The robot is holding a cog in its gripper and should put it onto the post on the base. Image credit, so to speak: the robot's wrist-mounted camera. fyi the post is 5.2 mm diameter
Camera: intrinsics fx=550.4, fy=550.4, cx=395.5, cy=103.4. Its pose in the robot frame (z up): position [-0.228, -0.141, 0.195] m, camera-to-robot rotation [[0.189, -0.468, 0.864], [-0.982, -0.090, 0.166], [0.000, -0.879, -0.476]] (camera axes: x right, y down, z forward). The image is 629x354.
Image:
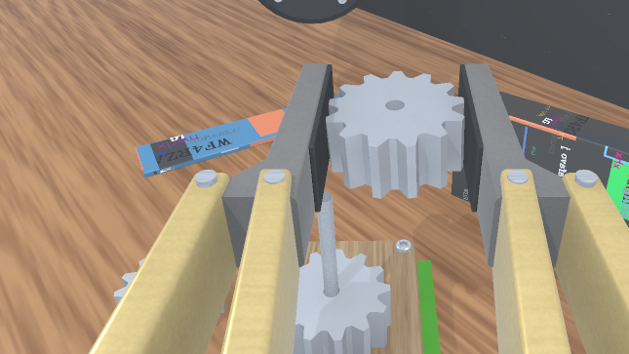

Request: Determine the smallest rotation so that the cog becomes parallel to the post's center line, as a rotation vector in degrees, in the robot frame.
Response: [2, 4, 0]

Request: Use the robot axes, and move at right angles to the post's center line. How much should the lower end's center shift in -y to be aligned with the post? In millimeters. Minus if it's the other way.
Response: -22.5

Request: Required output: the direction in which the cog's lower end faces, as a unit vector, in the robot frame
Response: [0.07, -0.03, -1.00]

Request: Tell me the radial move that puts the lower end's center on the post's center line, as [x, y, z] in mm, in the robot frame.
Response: [-7.5, 22.5, 0.0]

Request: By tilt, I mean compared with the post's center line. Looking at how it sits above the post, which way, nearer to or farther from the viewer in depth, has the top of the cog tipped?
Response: Toward the viewer

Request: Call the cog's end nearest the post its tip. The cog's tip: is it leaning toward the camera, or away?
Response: away

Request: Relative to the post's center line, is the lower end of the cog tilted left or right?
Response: right

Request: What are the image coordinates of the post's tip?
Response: [324, 197]

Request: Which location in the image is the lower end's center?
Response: [397, 154]

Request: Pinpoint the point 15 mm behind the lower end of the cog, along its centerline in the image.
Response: [395, 113]

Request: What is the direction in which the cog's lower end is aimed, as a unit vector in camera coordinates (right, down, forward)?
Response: [0.04, 0.85, 0.53]

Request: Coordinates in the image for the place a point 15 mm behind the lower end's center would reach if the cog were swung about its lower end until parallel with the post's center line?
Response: [397, 112]

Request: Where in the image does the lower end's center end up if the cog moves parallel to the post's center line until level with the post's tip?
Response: [397, 191]

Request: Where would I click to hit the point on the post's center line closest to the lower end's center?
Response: [321, 159]
